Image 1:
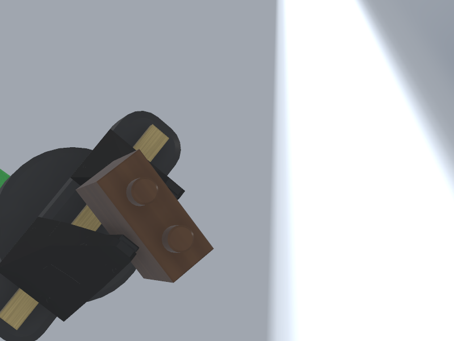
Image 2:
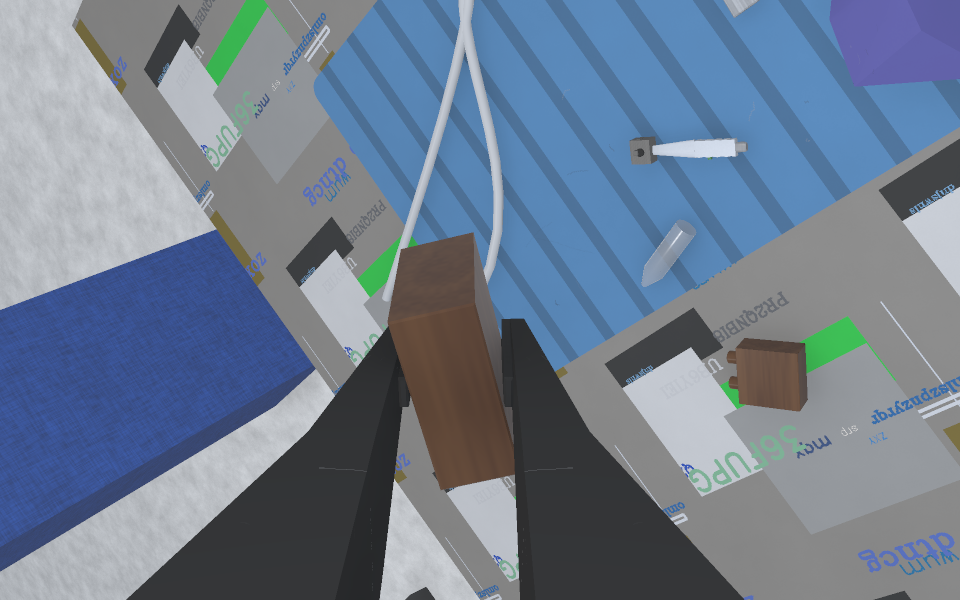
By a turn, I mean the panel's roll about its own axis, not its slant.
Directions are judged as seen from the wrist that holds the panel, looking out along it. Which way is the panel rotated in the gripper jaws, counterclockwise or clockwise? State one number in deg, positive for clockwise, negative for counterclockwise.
-14
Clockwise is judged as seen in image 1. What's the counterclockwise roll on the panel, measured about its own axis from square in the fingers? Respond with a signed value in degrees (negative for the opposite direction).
-14
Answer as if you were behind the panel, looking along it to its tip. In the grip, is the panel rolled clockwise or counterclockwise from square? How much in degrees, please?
counterclockwise, 14°
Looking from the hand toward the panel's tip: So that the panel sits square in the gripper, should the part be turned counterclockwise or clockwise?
clockwise
